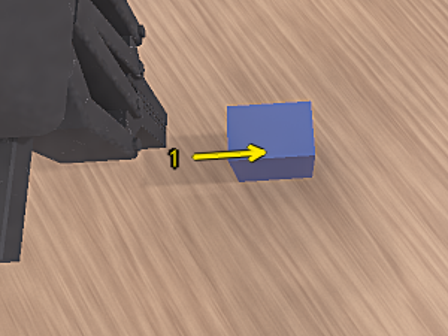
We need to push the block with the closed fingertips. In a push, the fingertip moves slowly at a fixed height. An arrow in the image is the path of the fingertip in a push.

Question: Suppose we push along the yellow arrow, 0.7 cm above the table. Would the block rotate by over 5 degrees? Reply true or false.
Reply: false
